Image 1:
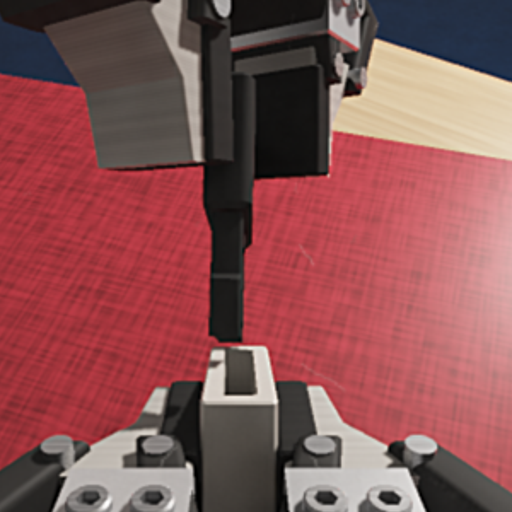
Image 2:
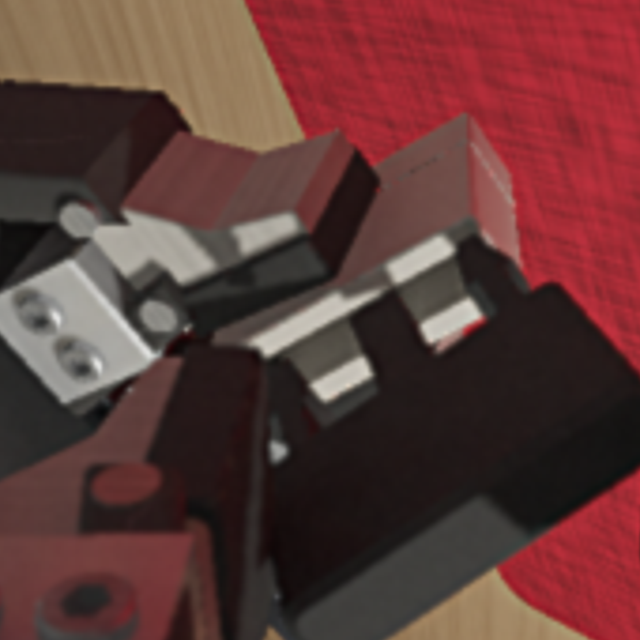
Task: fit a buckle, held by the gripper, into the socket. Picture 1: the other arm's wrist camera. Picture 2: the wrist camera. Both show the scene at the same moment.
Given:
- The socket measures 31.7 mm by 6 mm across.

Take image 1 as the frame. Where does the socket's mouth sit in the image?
(238, 369)

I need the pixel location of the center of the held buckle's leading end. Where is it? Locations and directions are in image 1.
(227, 340)

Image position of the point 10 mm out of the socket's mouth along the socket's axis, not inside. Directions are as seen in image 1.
(238, 315)

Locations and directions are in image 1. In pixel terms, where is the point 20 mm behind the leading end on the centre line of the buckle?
(230, 236)

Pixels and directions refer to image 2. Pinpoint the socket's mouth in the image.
(361, 330)

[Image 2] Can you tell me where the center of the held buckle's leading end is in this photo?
(382, 318)

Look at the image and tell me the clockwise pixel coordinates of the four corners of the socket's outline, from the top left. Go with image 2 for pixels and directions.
(236, 373), (464, 246), (491, 286), (265, 409)

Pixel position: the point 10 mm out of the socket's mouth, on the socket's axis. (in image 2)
(356, 377)

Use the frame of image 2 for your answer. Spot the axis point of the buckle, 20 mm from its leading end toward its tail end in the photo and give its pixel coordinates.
(421, 398)

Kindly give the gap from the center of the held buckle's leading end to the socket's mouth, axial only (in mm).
4

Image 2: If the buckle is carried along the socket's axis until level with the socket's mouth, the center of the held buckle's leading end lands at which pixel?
(384, 299)

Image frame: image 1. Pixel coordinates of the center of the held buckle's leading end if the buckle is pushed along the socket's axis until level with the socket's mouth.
(227, 363)

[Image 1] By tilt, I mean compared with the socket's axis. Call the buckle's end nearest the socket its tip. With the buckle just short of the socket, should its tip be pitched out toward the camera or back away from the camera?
Back away from the camera

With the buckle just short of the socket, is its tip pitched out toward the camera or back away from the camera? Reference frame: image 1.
Out toward the camera

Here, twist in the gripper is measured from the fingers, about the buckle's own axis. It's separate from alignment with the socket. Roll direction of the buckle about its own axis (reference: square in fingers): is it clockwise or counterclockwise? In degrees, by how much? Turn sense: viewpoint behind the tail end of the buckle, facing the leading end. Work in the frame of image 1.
31 degrees counterclockwise

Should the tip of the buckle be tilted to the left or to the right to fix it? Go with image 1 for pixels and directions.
The tip should be tilted to the right.

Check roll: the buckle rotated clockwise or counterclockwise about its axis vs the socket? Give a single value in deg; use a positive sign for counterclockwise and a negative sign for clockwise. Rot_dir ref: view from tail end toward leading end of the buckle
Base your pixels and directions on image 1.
-2

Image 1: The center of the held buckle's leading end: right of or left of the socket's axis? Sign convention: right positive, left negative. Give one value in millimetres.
-2

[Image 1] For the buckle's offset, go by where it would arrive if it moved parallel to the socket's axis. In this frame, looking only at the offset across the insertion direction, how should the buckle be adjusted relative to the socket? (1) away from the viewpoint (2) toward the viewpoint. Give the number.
2

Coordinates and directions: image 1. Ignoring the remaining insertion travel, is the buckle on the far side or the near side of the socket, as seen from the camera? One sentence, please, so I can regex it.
It is on the far side.

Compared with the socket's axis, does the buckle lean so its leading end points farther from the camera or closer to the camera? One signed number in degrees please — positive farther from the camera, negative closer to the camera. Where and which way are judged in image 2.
8

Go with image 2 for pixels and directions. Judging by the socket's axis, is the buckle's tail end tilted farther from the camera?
No
